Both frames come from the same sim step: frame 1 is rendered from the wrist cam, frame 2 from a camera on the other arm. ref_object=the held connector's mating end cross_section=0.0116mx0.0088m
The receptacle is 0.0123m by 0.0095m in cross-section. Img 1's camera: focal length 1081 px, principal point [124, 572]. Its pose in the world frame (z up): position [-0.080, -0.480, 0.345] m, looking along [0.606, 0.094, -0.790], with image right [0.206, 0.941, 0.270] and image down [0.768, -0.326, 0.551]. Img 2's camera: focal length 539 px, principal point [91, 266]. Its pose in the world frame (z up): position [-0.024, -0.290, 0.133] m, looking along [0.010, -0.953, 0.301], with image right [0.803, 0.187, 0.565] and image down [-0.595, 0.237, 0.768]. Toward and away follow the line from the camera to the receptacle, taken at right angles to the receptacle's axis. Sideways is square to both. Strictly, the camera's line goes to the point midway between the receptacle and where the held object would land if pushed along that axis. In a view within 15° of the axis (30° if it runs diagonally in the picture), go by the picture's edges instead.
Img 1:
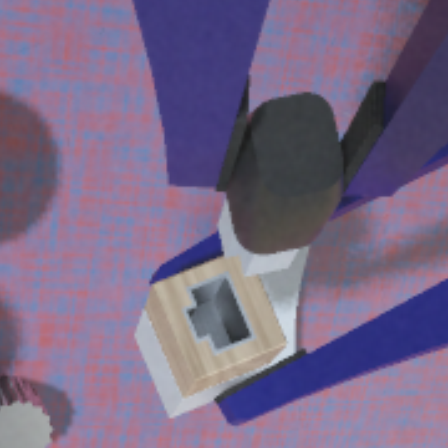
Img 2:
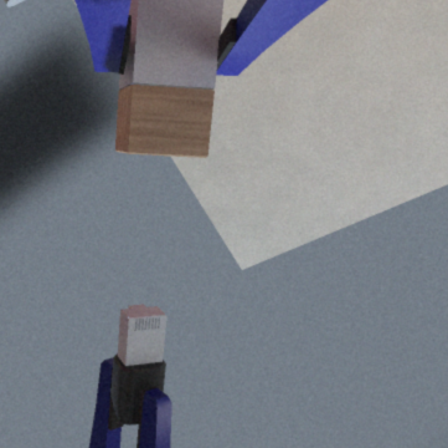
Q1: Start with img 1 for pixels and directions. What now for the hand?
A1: Swing the held connector's tail end 2 degrees to the right and 5 degrees further from the camera, pivoting on its tip. Twist it 11 degrees anticlockwise, as seen from its tail end. Move the held connector 1.5 mm to the right and 1.9 mm further from the camera. Then guide it straight in.
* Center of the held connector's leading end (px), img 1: [257, 234]
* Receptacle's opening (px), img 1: [221, 313]
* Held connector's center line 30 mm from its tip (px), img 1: [291, 157]
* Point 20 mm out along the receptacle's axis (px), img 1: [241, 279]
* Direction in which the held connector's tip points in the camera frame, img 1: [-0.01, -0.01, 1.00]
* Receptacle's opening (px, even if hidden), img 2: [158, 154]
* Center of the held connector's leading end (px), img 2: [143, 311]
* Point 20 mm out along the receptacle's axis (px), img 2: [152, 230]
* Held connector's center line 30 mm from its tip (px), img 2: [136, 403]
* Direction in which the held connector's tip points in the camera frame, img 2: [0.05, -0.95, -0.31]
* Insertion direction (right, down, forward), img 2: [0.05, -0.97, -0.23]
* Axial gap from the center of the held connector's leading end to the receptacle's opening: 43.8 mm
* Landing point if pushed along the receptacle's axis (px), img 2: [156, 154]
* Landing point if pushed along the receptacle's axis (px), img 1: [209, 317]
